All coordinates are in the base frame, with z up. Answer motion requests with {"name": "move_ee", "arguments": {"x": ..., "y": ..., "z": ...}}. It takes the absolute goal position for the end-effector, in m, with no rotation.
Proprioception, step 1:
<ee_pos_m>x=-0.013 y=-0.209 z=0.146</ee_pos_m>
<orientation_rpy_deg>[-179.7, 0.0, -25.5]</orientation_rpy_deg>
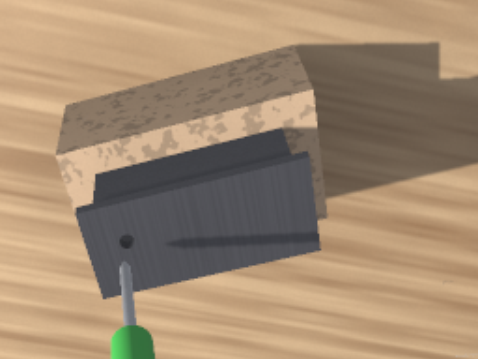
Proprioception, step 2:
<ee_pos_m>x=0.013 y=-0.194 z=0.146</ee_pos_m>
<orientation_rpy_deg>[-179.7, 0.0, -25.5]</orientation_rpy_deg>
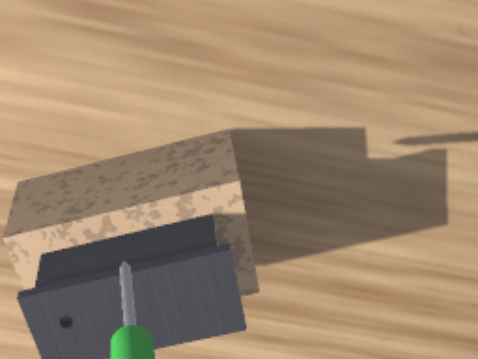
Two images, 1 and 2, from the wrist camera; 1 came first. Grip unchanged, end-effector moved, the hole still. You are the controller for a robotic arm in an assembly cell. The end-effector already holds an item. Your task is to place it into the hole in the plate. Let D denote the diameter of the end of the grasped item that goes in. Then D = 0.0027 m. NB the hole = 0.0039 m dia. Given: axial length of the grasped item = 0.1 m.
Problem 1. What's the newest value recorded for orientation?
[-179.7, 0.0, -25.5]
